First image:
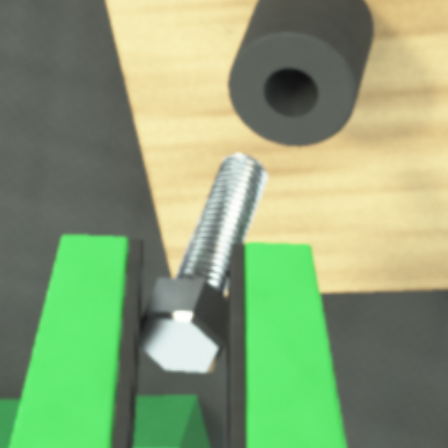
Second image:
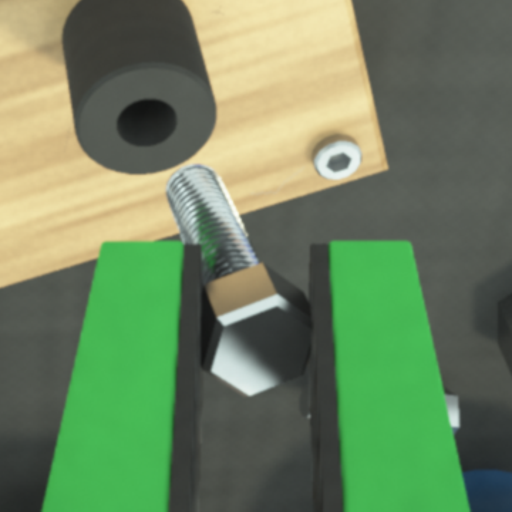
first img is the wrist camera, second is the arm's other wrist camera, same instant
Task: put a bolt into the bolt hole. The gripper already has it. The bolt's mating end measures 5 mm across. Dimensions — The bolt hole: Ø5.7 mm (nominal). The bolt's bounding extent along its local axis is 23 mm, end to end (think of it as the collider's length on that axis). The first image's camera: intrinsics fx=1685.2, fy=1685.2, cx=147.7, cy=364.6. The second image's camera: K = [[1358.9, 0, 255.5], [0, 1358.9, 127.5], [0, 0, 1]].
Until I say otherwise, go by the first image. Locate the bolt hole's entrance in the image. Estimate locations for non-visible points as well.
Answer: [290, 92]
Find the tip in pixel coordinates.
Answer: [244, 171]
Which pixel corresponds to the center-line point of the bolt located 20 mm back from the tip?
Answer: [187, 318]
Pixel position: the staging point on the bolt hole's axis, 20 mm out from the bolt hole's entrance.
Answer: [255, 199]
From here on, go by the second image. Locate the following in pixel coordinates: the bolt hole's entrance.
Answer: [147, 123]
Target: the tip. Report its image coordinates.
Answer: [192, 187]
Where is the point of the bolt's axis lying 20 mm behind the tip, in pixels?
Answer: [251, 323]
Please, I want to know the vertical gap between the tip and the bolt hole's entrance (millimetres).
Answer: 12 mm
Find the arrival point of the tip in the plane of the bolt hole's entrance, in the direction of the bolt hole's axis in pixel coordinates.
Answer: [172, 100]
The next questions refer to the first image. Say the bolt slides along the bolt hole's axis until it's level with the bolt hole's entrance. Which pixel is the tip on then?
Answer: [266, 108]
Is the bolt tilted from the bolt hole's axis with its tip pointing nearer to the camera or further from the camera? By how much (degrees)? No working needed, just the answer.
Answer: Nearer, 11.3°
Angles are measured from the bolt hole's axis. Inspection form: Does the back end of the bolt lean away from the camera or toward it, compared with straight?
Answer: The back end leans 11.3° away from the camera.
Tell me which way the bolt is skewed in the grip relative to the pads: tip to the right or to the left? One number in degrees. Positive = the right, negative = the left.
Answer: 14.6
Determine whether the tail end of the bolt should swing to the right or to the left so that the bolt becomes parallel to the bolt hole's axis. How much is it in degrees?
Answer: Right, 1.3°
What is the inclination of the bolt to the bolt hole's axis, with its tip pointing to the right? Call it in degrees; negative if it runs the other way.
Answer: 1.3
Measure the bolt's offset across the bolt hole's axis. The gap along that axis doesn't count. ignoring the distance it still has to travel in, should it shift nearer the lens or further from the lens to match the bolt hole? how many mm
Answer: nearer the lens, 3 mm
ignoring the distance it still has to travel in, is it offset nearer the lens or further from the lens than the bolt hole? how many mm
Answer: further from the lens, 3 mm
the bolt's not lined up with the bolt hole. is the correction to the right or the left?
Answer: to the right
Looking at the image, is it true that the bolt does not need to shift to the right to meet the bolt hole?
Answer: No
